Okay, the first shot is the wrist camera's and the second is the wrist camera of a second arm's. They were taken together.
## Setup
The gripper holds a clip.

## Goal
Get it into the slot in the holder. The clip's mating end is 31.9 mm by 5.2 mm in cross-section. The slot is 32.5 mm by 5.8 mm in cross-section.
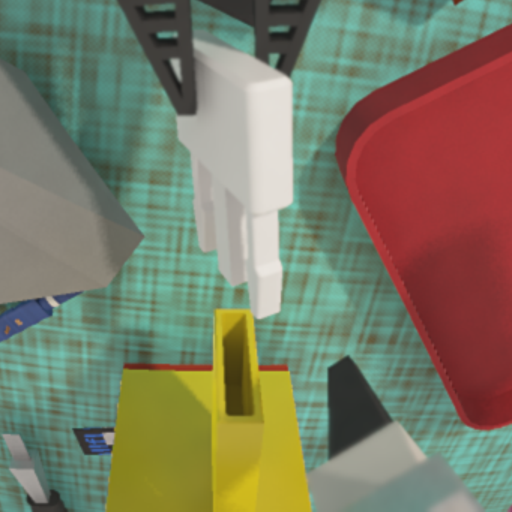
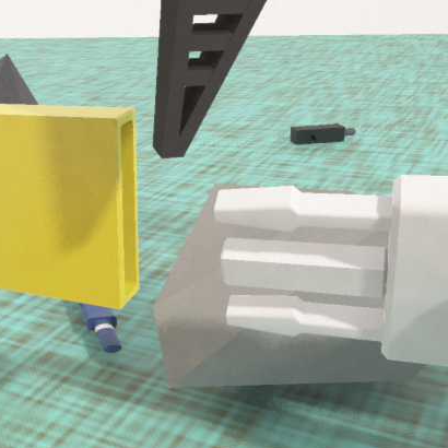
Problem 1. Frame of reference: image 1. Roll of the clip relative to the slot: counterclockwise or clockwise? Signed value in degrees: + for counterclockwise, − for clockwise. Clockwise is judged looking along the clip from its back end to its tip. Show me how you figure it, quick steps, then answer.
Across its tip, its midline runs from (225, 280) to (247, 272)
Matched to the slot, that would run from (224, 277) to (249, 275)
So it's rolled about 24° counterclockwise
Answer: +24
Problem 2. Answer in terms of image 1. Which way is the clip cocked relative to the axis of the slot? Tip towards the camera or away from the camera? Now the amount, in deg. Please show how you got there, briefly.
If it were straight, the clip would be seen about 54° from end-on
It's seen about 52° from end-on
Its back end leans 54 - 52 = 2° towards the camera, so its tip points away from the camera
Answer: away, 2°
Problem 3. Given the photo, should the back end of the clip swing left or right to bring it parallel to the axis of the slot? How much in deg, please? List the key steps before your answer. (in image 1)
Tip at (236, 276)
30 mm back along its center line: (228, 147)
If it were straight, that would be at (243, 146)
The difference has a component of 15.0 px left
At about 5.39 px/mm, that's 15.0 / 5.39 = 2.8 mm
Its back end leans asin(2.8 / 30) = 5° that way, so its tip points right
Answer: right, 5°
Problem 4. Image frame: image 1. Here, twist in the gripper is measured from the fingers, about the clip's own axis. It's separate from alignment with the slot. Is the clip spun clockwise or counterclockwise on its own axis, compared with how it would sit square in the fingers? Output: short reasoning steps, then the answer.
Across its tip, its midline runs from (225, 280) to (247, 272)
Square in the fingers, that would run from (224, 277) to (249, 275)
So it's rolled about 24° counterclockwise
Answer: counterclockwise
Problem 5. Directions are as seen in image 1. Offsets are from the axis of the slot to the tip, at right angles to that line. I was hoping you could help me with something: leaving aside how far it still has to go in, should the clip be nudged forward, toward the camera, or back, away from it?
forward
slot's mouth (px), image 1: (236, 360)
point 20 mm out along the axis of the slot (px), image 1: (240, 287)
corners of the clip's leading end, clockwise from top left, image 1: (198, 245), (219, 239), (281, 311), (257, 319)
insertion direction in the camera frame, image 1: [-0.07, 0.90, 0.42]
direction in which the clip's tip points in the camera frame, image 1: [0.02, 0.89, 0.45]
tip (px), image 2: (223, 260)
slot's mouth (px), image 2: (128, 210)
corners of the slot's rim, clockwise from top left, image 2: (120, 125), (132, 118), (136, 286), (125, 298)
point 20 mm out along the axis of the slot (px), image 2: (241, 221)
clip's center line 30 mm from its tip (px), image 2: (421, 275)
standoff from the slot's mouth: 17.1 mm
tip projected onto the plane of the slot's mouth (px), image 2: (130, 248)
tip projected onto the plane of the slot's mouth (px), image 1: (233, 336)
